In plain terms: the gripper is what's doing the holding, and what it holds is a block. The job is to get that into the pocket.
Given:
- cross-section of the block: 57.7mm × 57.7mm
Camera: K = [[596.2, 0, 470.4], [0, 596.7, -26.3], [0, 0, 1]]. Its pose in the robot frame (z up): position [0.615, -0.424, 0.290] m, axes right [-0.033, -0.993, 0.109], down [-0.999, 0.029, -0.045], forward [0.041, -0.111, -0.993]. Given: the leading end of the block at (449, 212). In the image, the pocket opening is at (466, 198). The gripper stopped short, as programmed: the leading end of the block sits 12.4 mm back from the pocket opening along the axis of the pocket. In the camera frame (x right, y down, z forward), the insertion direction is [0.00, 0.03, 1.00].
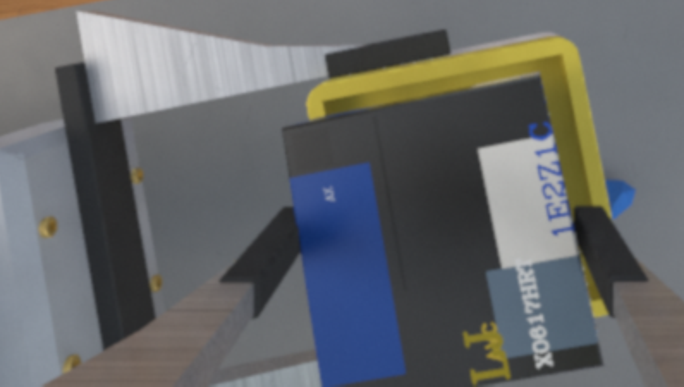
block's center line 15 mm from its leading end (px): (439, 230)
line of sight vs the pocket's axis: 19°
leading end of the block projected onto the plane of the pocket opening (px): (451, 195)

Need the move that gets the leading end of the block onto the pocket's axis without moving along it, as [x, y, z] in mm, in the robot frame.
[-1.0, -3.8, 0.4]

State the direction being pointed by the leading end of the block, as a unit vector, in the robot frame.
[-0.09, -0.22, -0.97]

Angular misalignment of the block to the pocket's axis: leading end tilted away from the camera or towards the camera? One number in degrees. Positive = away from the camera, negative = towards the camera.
+5

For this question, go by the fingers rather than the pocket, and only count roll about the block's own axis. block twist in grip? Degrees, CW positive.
-12°

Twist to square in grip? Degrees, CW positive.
+12°

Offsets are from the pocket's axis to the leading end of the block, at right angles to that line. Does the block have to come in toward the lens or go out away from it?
out

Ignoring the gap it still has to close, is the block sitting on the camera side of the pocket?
Yes

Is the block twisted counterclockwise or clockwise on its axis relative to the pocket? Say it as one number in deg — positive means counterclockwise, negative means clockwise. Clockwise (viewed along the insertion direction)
+1

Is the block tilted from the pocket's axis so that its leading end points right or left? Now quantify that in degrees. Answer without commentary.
7° right

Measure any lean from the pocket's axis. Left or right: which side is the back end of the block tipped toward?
Left

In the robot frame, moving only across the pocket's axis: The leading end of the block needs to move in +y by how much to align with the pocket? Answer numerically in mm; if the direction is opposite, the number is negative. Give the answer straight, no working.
-3.8

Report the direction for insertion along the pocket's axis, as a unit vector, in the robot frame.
[0.01, -0.11, -0.99]
